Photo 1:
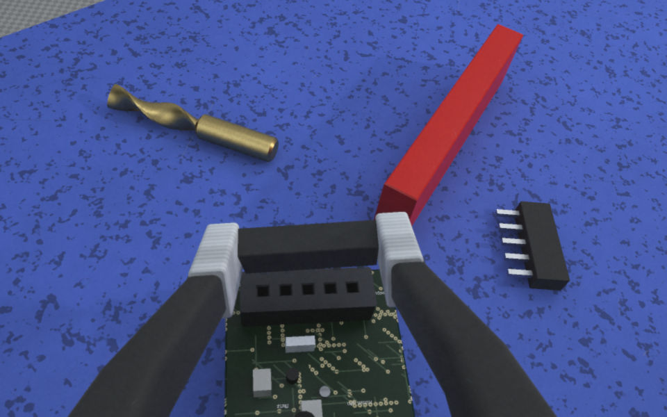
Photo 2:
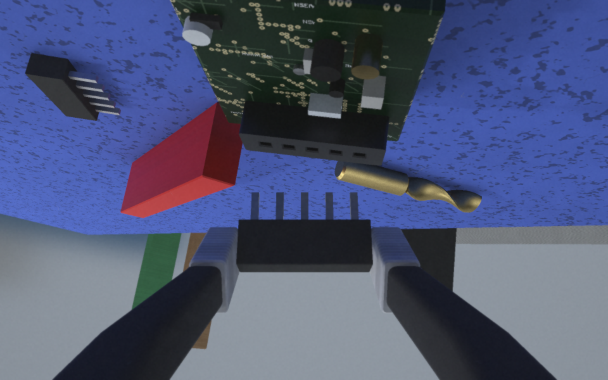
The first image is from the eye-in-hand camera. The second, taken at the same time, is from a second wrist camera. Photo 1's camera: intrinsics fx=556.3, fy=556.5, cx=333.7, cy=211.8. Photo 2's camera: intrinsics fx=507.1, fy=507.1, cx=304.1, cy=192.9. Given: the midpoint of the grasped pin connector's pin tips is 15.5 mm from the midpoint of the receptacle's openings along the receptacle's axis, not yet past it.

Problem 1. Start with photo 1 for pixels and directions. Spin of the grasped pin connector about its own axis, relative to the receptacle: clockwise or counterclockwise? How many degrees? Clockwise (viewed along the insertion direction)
clockwise, 2°
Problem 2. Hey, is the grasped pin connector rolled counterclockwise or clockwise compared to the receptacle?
clockwise
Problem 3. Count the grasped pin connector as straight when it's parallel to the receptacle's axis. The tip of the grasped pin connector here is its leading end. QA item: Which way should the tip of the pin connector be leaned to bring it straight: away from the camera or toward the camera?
The tip should be leaned 10° toward the camera.
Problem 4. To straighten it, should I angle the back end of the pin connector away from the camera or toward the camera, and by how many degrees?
Away from the camera, 10 degrees
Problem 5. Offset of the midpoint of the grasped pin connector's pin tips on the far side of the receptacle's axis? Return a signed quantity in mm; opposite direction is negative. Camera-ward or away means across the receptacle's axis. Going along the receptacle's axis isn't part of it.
0
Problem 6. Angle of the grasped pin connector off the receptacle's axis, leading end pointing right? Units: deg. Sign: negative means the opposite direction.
6
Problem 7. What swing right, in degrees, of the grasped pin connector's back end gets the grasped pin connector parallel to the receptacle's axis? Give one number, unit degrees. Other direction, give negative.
6
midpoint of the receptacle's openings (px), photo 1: (308, 288)
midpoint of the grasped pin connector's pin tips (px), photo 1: (312, 268)
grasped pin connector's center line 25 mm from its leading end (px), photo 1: (307, 237)
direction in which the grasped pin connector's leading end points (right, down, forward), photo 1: [0.02, 0.45, 0.89]
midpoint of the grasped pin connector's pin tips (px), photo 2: (304, 193)
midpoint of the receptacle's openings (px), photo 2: (312, 150)
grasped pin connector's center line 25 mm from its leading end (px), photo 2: (304, 268)
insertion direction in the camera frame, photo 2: [0.14, -0.96, 0.26]
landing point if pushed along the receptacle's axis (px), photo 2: (310, 149)
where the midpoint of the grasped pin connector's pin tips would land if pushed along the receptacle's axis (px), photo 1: (309, 290)
